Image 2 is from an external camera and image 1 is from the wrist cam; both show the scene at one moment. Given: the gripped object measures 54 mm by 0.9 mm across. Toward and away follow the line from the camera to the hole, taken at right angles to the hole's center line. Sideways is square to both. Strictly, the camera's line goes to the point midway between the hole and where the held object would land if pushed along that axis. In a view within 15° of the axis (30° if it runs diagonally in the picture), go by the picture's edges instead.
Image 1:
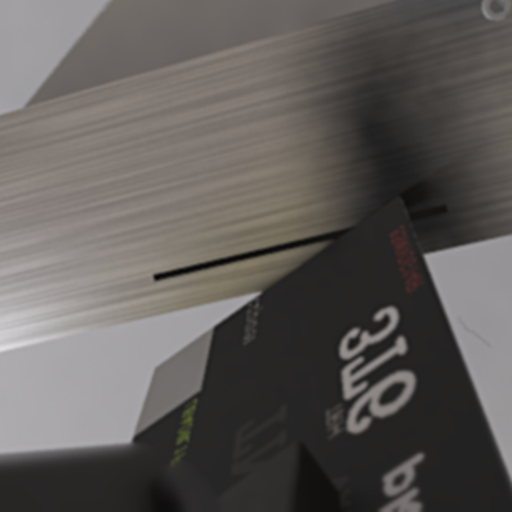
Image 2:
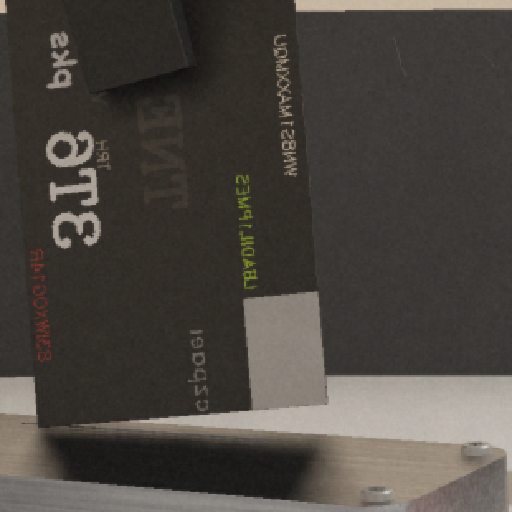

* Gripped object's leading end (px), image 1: (275, 285)
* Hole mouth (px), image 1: (295, 244)
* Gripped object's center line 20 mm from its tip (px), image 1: (272, 343)
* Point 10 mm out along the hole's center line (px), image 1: (284, 261)
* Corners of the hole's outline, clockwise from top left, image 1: (156, 273), (440, 205), (442, 213), (159, 280)
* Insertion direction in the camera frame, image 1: [0.15, -0.11, 0.98]
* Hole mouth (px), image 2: (139, 431)
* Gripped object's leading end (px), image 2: (180, 416)
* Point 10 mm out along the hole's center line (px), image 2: (135, 376)
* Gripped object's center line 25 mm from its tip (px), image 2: (169, 278)
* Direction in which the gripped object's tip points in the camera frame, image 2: [0.08, 1.00, -0.03]
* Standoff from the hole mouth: 1.8 mm
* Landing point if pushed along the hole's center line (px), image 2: (180, 426)
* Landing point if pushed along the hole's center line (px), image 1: (277, 281)

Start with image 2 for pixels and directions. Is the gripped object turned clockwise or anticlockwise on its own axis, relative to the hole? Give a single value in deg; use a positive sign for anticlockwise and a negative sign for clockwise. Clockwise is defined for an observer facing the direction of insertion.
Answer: +21

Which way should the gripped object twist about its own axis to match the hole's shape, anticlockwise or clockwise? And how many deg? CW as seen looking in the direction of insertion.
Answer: 21° clockwise

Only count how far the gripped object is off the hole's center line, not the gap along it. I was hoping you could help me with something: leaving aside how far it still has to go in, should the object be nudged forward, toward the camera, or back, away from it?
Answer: forward

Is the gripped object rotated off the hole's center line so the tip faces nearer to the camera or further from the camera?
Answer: Nearer

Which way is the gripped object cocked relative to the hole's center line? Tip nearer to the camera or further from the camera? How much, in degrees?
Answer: 12° nearer

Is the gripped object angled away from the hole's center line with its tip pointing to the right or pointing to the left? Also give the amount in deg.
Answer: 0°

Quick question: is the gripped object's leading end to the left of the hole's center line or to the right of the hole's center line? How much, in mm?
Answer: 7.5 mm right

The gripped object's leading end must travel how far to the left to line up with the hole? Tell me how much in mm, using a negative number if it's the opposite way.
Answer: +7.5

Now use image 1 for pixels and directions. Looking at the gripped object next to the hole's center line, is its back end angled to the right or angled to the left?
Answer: Right
